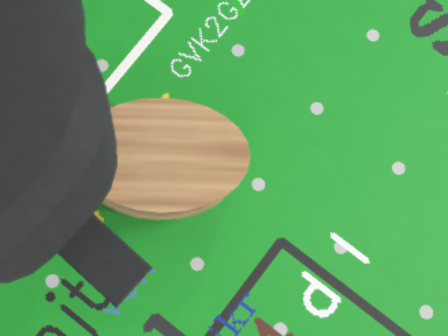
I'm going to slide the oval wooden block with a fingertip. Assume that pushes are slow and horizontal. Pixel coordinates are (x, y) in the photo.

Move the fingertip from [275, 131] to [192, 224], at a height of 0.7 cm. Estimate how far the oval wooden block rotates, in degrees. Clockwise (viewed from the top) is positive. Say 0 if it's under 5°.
47
